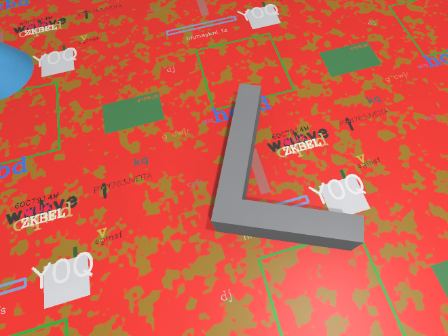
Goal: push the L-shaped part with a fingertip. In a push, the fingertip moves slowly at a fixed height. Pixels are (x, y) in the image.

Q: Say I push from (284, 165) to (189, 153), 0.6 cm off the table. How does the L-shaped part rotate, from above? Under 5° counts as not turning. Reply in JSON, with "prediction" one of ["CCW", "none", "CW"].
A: {"prediction": "CCW"}
